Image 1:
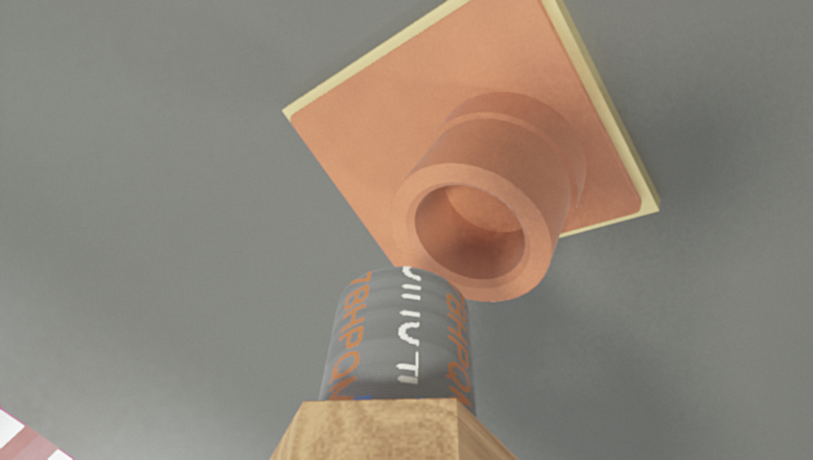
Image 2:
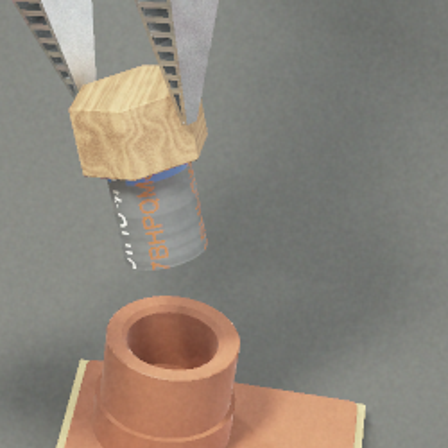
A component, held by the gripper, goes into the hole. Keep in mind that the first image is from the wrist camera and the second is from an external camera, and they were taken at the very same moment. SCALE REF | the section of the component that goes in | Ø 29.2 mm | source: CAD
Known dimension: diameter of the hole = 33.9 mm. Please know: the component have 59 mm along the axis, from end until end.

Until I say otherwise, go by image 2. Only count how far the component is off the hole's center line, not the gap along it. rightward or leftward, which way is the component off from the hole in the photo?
leftward
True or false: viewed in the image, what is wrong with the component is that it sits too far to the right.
False
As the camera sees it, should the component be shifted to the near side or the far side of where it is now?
the far side
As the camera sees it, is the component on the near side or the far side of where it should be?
the near side
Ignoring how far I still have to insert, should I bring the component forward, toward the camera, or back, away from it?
I should bring it back.
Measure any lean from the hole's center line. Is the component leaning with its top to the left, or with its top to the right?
Top to the left
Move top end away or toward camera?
toward
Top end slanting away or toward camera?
away
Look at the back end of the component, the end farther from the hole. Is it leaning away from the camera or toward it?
Away
